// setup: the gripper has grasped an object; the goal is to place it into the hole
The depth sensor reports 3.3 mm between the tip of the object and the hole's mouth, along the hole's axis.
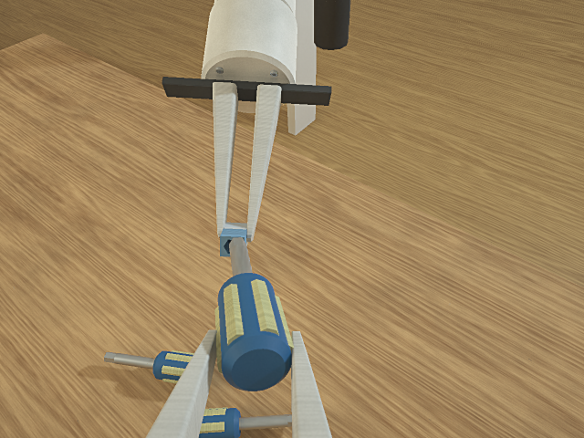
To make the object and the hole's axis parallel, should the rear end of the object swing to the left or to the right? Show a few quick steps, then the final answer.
Tip at (237, 243)
50 mm back along its center line: (246, 296)
If it were straight, that would be at (224, 289)
The difference has a component of 23.2 px to the right
At about 2.4 px/mm, that's 23.2 / 2.4 = 9.7 mm
Its rear end leans asin(9.7 / 50) = 11° that way, so its tip points to the left
=> left
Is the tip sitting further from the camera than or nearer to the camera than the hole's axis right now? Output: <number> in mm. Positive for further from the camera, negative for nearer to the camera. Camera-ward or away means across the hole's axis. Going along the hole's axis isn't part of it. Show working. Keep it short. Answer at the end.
Tip at (237, 243), hole at (232, 246)
Gap along the axis ≈ 3.3 mm
Pushed straight in, it lands at (238, 241)
Its miss has a component of 6.9 px nearer to the camera
Scale that way ≈ 1.72 px/mm
Offset = 6.9 / 1.72 = 4.0 mm
=> -4.0
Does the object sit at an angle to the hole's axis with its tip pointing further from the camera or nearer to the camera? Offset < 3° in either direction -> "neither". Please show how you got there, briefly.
Tip at (237, 243)
50 mm back along its center line: (246, 296)
If it were straight, that would be at (224, 289)
The difference has a component of 1.7 px further from the camera
At about 2.13 px/mm, that's 1.7 / 2.13 = 0.8 mm
Its rear end leans asin(0.8 / 50) = 1° that way, so its tip points nearer to the camera
=> neither
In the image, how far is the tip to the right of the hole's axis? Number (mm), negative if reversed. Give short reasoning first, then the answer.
Tip at (237, 243), hole at (232, 246)
Gap along the axis ≈ 3.3 mm
Pushed straight in, it lands at (238, 241)
Its miss has a component of 4.0 px to the right
Scale that way ≈ 1.87 px/mm
Offset = 4.0 / 1.87 = 2.1 mm
=> 2.1
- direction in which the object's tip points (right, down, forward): [-0.19, -0.39, 0.90]
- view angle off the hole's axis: 24°
